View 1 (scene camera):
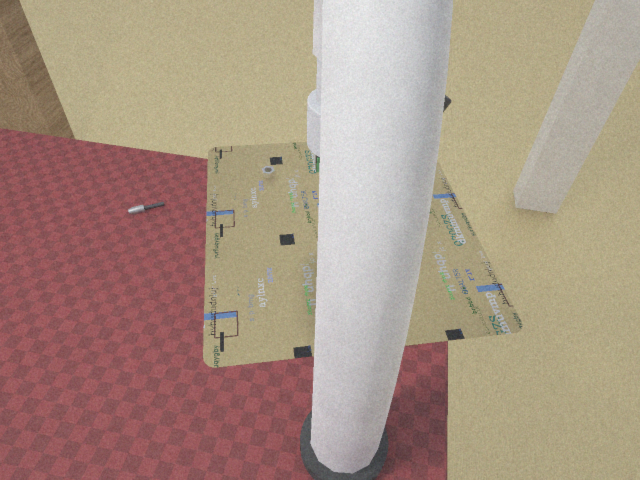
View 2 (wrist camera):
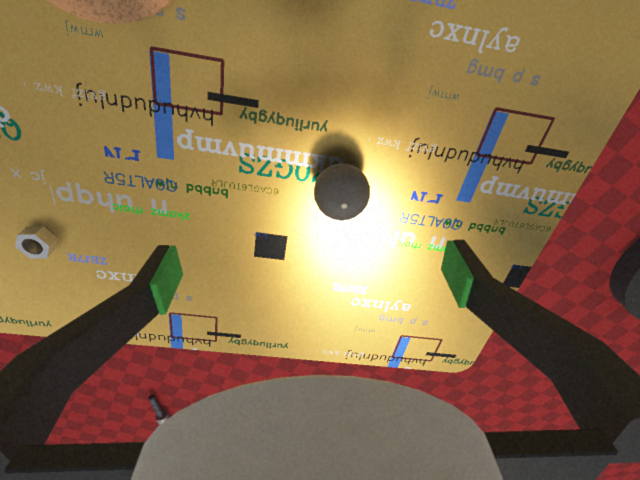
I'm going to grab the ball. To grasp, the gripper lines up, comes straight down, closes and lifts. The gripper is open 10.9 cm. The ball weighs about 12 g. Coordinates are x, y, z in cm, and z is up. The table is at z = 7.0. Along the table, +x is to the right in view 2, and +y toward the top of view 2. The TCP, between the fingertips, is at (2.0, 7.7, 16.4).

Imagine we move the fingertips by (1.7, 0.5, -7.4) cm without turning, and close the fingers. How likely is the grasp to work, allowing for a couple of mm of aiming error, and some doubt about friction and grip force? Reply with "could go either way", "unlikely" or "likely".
could go either way

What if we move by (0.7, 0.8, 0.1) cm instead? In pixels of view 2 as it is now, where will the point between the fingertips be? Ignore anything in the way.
(330, 242)

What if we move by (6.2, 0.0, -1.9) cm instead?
(447, 231)

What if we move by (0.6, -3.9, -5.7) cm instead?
(321, 253)

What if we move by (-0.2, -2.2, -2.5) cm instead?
(308, 263)

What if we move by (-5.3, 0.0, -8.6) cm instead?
(223, 174)

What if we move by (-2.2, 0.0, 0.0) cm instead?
(258, 258)

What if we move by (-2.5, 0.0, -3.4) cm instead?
(260, 217)

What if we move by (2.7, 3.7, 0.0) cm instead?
(385, 174)
